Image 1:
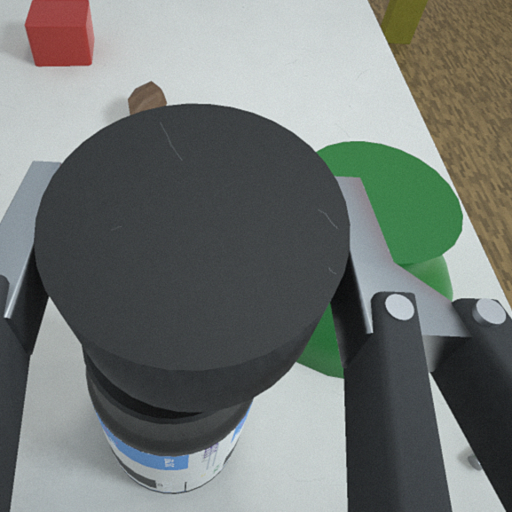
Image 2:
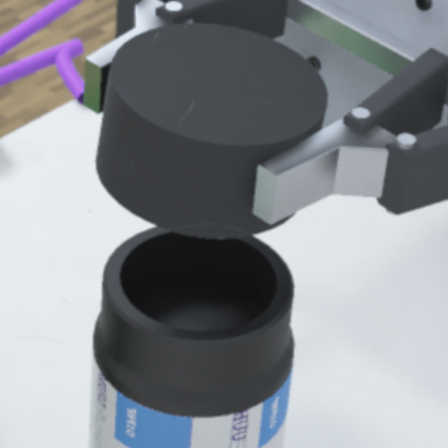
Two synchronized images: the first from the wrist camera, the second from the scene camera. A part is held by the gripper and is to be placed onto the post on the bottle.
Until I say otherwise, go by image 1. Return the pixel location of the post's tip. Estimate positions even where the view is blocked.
[173, 325]

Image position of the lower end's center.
[196, 281]

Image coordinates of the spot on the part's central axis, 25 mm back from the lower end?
[193, 224]

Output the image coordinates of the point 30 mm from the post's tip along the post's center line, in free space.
[173, 270]

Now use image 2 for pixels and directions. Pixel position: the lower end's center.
[200, 174]

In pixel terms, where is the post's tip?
[198, 278]

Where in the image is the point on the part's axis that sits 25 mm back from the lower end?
[215, 97]

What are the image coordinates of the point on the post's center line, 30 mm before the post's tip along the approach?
[204, 193]

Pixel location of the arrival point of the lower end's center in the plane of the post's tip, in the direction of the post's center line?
[193, 263]

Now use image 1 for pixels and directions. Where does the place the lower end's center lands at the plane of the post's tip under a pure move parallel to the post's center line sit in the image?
[192, 338]

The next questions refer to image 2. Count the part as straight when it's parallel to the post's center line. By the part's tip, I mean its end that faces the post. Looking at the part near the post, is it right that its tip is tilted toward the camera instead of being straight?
Yes

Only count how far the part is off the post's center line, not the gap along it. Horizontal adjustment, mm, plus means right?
2 mm

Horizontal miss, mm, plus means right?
-2 mm

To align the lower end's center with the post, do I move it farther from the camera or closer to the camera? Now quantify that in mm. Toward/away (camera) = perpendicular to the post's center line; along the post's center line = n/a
closer, 7 mm
